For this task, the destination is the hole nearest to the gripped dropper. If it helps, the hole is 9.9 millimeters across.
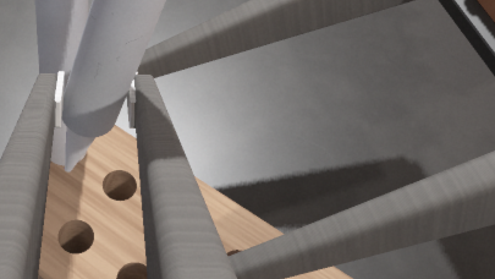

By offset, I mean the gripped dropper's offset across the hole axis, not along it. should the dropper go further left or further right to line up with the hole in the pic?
further right

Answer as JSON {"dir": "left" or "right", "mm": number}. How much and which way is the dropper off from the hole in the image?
{"dir": "left", "mm": 1.7}

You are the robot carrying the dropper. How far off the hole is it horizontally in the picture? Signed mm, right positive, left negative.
-1.7 mm

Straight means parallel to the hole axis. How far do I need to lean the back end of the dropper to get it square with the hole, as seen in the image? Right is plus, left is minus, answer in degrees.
-11°

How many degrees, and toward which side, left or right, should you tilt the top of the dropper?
11 degrees, left

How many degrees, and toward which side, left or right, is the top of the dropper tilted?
11 degrees, right

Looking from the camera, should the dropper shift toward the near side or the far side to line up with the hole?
Near side

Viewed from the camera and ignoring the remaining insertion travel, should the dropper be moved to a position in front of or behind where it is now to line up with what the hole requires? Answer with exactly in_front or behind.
in_front

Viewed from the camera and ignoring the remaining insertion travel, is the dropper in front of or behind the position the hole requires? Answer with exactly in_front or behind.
behind

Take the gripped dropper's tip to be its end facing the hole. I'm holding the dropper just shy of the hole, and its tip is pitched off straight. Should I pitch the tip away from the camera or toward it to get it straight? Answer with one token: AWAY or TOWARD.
TOWARD

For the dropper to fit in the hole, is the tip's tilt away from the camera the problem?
Yes

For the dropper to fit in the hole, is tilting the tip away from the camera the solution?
No
